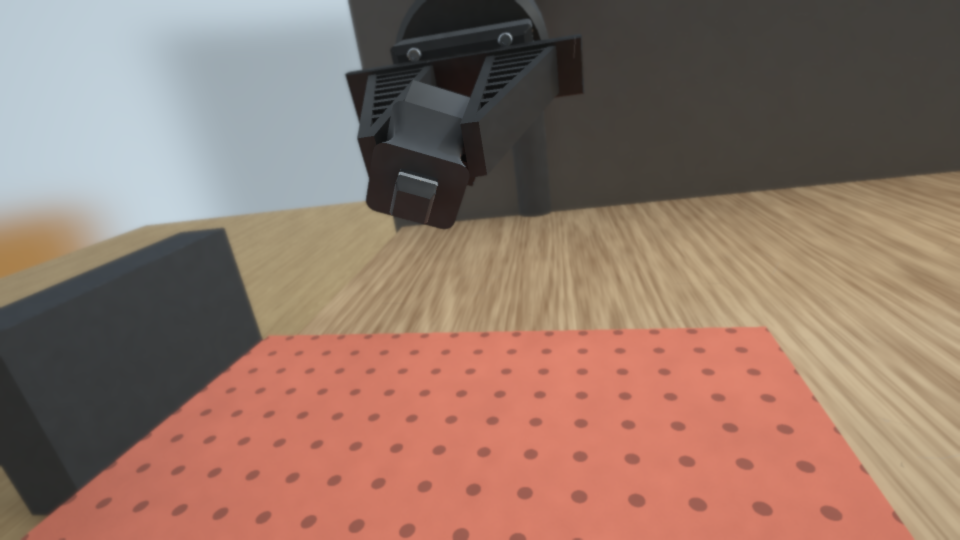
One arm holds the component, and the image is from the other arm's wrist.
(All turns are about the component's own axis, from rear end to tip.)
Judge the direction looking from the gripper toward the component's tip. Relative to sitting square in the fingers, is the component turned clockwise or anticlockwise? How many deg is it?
anticlockwise, 26.3°

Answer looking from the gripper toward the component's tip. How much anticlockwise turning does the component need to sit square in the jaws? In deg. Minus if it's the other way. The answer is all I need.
-26.3
